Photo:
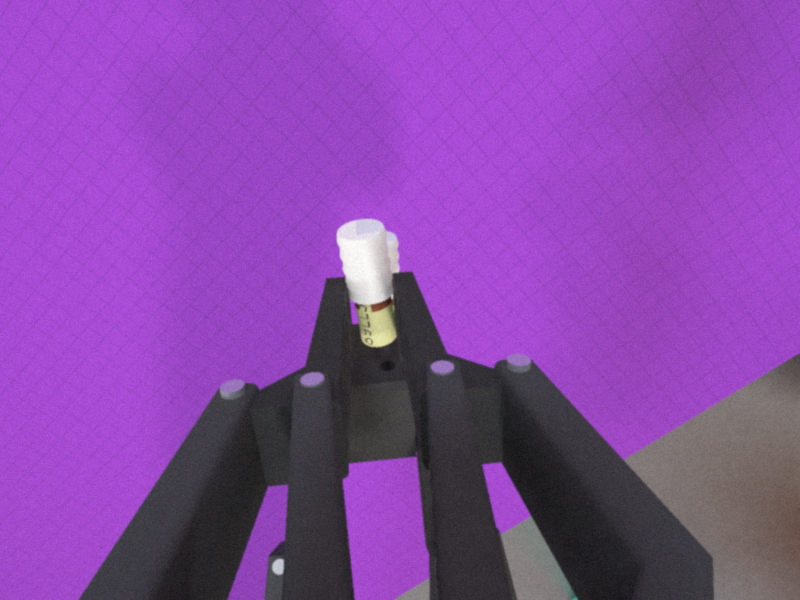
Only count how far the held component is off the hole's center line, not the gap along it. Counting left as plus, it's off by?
1.5 mm
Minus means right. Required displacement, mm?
-1.5 mm
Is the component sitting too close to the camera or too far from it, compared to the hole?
Too close
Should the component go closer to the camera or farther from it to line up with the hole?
Farther
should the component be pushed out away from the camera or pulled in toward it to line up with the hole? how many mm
pushed out away from the camera, 2.0 mm
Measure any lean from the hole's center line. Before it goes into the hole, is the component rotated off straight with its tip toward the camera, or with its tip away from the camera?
It's rotated with its tip away from the camera.
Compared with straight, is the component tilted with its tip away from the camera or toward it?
It's tilted with its tip away from the camera.
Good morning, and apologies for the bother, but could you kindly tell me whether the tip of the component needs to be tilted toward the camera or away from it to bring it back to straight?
Toward
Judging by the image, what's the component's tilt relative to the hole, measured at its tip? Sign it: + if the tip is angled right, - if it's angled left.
4.4°
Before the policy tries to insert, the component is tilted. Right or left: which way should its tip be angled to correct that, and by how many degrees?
Left, 4.4 degrees
